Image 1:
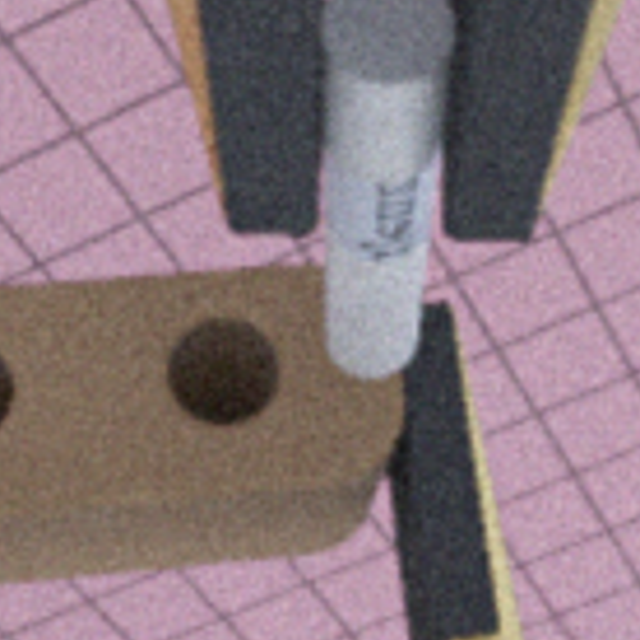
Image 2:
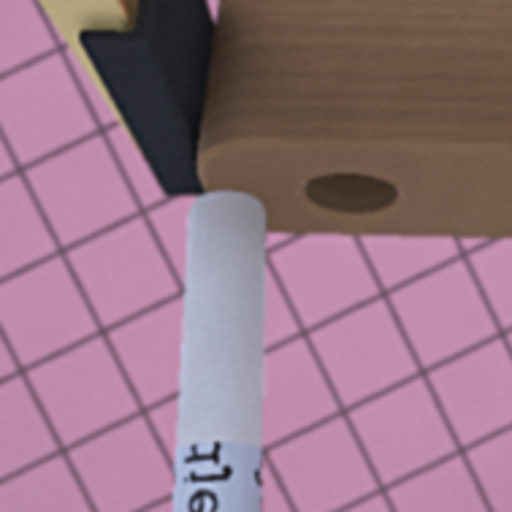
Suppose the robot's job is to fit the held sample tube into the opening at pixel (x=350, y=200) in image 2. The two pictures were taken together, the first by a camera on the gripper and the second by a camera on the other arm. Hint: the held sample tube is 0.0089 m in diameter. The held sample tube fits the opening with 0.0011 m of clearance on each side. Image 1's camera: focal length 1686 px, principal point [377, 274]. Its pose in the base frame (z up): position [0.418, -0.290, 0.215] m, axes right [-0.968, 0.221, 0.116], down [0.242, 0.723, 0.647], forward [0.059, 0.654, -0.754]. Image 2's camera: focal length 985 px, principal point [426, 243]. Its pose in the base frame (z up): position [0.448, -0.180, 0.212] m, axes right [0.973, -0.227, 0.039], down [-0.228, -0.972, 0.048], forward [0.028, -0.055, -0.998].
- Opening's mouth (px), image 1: [223, 366]
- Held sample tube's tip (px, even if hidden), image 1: [370, 337]
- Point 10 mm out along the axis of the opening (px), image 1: [224, 330]
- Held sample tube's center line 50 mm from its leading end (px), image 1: [384, 84]
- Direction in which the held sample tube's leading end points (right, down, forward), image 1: [-0.02, 0.39, 0.92]
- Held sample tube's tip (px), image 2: [228, 206]
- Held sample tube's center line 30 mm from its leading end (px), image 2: [219, 461]
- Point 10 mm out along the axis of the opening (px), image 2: [346, 279]
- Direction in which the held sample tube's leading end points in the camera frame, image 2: [-0.05, -0.92, 0.40]
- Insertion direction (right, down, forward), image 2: [0.02, -0.91, 0.42]
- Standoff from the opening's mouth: 0.4 mm
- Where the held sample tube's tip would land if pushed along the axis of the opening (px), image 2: [228, 203]
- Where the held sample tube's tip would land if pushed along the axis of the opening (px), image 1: [369, 339]
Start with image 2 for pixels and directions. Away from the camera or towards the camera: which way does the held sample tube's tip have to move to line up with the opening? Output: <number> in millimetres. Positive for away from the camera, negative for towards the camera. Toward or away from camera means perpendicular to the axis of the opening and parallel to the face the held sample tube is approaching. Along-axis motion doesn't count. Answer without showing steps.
-3.7
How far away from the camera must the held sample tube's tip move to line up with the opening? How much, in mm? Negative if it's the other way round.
-3.7
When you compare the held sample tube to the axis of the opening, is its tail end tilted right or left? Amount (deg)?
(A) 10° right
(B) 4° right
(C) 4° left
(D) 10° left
B
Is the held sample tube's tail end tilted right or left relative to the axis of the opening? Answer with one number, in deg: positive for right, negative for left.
4
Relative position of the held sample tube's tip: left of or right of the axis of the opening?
Left
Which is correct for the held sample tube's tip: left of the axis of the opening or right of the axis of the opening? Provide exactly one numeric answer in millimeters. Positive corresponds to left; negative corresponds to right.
14.1
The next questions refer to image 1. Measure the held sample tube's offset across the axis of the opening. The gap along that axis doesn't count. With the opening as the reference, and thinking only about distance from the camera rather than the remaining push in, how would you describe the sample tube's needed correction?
Closer to the camera
